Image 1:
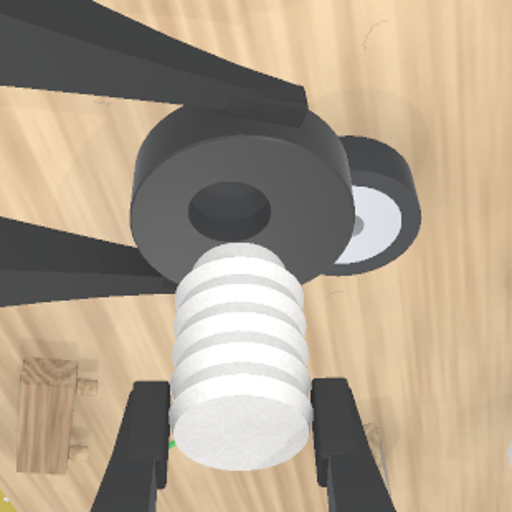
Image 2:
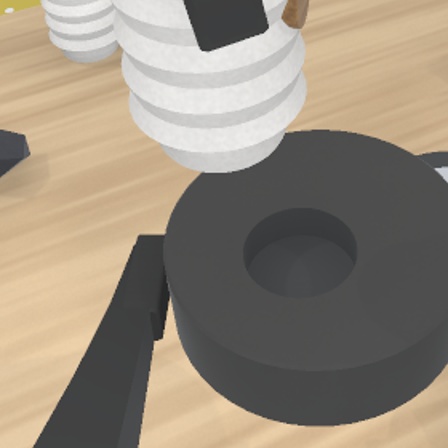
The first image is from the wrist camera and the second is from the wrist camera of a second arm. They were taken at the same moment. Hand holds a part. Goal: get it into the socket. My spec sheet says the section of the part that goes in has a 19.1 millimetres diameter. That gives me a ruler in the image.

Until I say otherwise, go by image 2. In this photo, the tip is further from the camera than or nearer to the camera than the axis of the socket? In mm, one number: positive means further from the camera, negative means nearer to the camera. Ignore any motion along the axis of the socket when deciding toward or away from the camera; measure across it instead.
0
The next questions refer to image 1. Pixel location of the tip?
(239, 274)
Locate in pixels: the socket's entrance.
(229, 212)
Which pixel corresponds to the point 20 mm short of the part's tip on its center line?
(240, 354)
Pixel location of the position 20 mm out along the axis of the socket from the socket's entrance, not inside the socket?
(229, 276)
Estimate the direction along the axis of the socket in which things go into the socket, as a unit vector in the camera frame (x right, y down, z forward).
[-0.02, -0.69, 0.72]
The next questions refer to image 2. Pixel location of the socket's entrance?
(300, 250)
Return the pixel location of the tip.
(222, 128)
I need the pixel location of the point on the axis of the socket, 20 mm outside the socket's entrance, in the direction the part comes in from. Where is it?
(295, 165)
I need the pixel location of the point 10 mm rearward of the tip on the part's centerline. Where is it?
(216, 76)
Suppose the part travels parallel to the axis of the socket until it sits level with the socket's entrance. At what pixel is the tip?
(237, 257)
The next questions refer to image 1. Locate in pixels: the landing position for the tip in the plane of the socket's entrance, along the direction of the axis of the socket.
(237, 178)
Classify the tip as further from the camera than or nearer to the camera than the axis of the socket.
nearer
